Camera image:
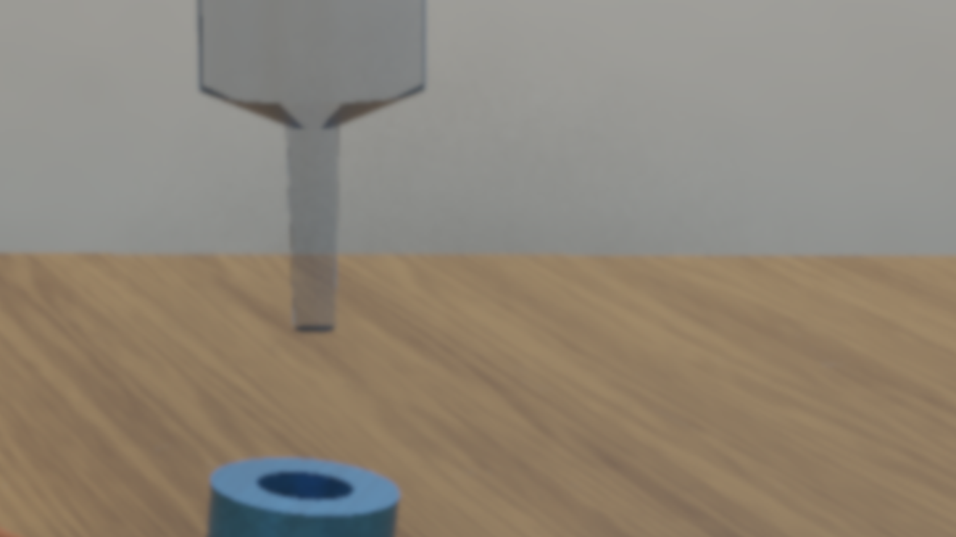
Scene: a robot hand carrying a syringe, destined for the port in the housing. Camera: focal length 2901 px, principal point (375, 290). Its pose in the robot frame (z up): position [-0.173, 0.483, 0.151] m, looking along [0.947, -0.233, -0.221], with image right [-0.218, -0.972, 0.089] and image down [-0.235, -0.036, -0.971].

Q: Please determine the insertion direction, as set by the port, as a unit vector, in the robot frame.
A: [0.00, 0.00, -1.00]

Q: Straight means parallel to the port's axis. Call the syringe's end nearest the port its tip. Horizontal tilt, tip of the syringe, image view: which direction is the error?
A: Right

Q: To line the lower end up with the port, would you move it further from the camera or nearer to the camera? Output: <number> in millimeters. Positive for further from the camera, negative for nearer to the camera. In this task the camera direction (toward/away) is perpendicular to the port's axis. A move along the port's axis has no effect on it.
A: +0.3

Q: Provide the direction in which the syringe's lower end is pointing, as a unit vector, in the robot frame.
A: [-0.05, -0.08, -1.00]
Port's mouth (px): (305, 485)
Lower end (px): (314, 328)
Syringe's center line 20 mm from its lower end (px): (312, 81)
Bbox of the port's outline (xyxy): [256, 471, 354, 500]
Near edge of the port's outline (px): (304, 500)
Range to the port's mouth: 23.7 cm
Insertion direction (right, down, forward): [-0.09, 0.97, 0.22]
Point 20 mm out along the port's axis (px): (326, 246)
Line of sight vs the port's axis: 73°
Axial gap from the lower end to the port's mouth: 13.3 mm
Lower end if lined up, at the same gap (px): (318, 328)
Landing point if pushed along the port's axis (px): (300, 486)
